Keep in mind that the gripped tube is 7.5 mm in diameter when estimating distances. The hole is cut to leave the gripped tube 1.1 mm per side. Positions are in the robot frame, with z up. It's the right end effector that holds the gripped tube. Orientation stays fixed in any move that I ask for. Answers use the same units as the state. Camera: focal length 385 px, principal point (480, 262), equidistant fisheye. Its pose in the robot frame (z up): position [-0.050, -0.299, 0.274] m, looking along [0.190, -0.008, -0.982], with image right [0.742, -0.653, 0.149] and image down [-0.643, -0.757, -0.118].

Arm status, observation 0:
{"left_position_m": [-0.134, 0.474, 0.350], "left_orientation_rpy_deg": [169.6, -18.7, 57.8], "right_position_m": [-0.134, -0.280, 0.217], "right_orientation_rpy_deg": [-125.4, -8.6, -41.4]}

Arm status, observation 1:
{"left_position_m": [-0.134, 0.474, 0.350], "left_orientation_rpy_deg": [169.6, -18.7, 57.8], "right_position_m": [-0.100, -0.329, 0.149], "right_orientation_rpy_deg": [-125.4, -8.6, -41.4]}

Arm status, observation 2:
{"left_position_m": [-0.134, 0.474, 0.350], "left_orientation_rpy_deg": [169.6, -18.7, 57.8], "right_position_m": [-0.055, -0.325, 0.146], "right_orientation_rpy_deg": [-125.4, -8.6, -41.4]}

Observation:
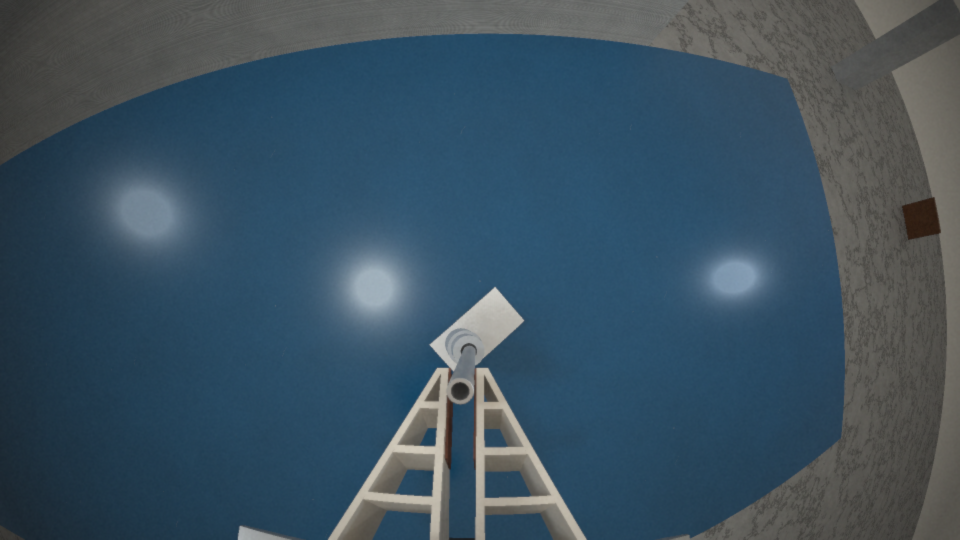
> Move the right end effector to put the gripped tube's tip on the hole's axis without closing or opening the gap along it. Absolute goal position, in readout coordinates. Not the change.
[-0.055, -0.325, 0.146]

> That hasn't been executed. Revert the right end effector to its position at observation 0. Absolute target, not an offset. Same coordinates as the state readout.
[-0.134, -0.280, 0.217]
